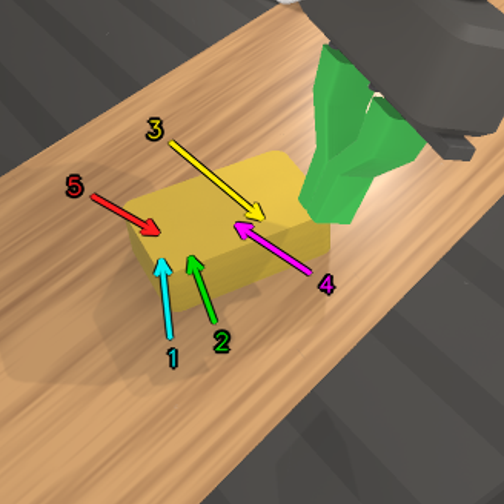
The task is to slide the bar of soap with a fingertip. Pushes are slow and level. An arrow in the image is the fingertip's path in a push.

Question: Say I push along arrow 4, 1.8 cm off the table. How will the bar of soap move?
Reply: It slides along with almost no turn.
